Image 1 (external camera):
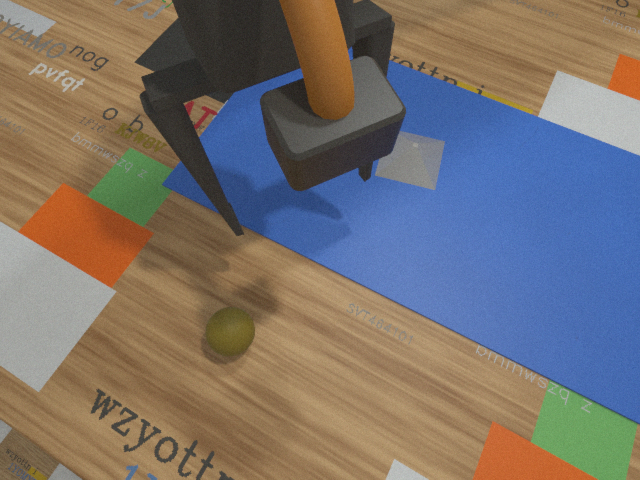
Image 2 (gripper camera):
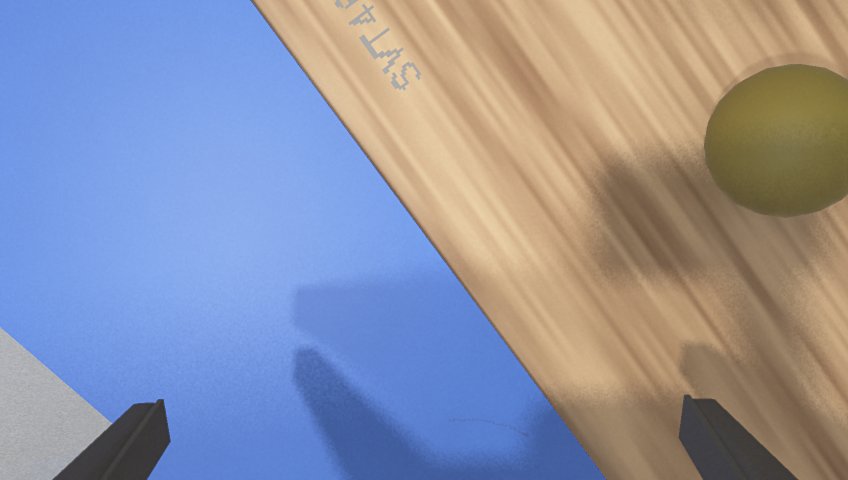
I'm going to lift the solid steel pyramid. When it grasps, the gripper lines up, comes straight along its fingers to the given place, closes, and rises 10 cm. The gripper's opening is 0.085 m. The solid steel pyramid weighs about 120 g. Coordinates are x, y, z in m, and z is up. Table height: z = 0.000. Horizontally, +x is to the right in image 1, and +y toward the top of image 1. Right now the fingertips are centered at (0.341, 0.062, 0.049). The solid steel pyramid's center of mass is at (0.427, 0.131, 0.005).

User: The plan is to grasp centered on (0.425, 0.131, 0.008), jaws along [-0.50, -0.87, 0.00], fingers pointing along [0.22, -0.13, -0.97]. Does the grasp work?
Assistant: No
